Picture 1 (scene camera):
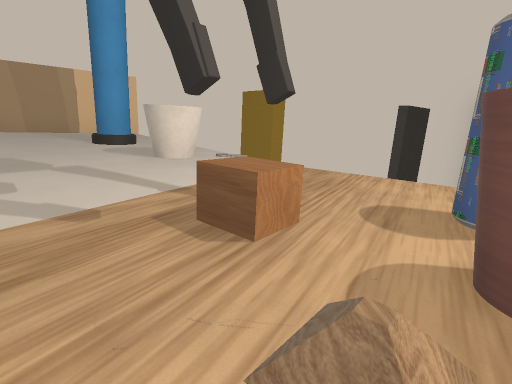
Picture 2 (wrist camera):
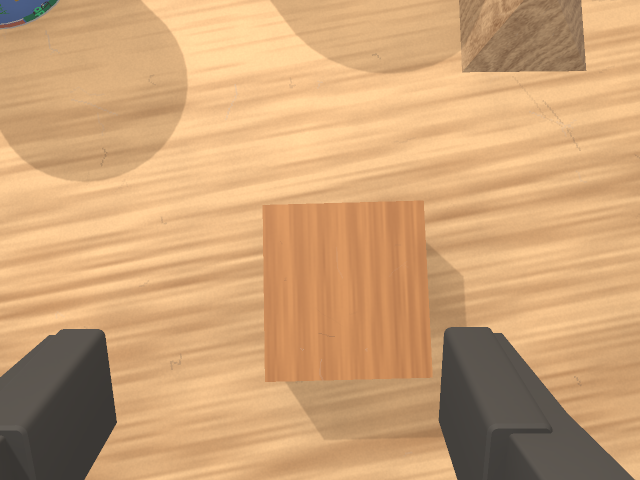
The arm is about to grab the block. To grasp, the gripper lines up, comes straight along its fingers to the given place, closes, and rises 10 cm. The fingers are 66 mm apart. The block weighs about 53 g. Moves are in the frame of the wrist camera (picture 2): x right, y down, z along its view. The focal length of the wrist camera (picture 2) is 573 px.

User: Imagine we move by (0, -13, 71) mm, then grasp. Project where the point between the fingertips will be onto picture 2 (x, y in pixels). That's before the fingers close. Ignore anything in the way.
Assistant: (293, 285)

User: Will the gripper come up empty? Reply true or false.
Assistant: true
